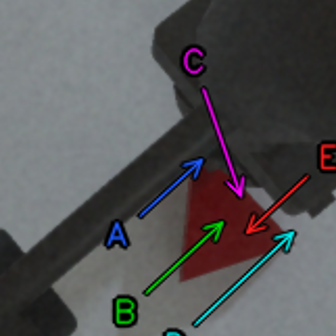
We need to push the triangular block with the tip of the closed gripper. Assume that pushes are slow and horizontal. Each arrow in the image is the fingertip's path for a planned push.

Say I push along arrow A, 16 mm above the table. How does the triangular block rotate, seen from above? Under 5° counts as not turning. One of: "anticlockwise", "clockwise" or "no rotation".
clockwise
